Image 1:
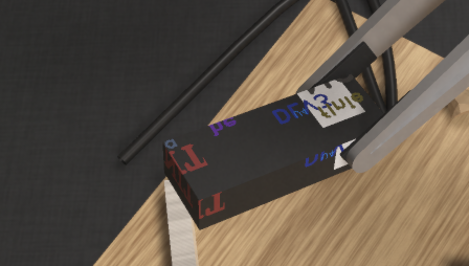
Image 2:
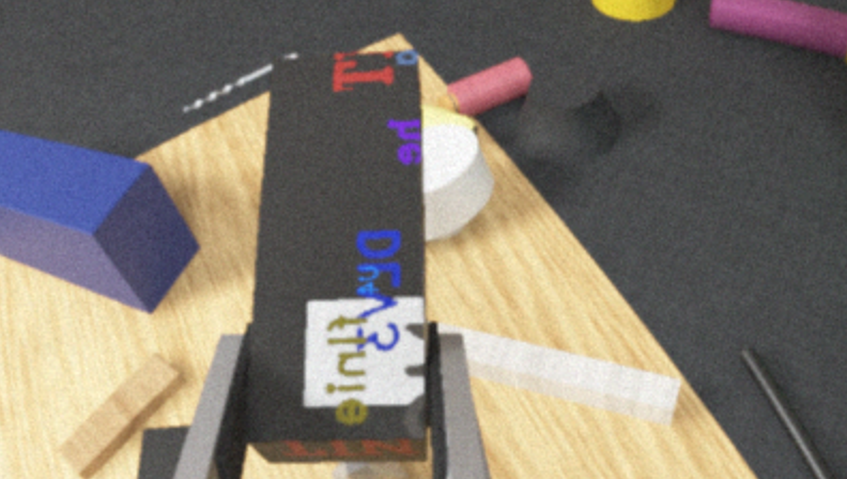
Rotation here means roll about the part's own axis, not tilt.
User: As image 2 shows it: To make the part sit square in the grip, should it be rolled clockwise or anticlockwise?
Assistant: Clockwise
